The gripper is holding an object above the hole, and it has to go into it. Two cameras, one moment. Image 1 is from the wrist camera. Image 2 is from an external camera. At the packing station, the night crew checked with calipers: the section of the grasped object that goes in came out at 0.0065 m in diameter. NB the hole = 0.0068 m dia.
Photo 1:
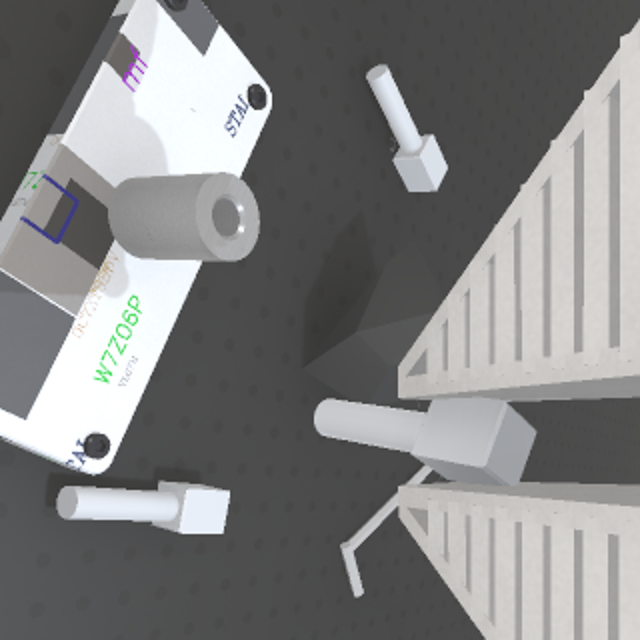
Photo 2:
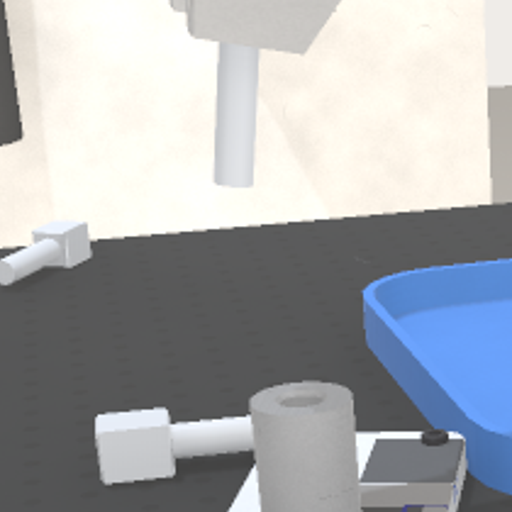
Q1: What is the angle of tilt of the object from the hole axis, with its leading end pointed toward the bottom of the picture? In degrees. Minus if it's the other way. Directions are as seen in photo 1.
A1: 1
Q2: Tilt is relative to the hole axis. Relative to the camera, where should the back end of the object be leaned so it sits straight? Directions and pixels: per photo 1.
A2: Away from the camera
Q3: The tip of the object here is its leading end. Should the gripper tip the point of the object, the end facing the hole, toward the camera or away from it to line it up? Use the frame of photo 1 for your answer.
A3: Toward the camera
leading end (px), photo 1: (328, 417)
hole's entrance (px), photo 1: (229, 217)
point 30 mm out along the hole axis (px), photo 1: (358, 215)
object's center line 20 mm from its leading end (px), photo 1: (415, 432)
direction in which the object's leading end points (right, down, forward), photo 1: [-0.77, -0.15, 0.62]
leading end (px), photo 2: (233, 183)
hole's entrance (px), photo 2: (301, 398)
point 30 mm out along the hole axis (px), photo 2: (283, 204)
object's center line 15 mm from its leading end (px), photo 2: (237, 91)
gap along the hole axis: 27 mm
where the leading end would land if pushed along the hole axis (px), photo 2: (249, 339)
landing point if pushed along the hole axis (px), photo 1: (218, 400)
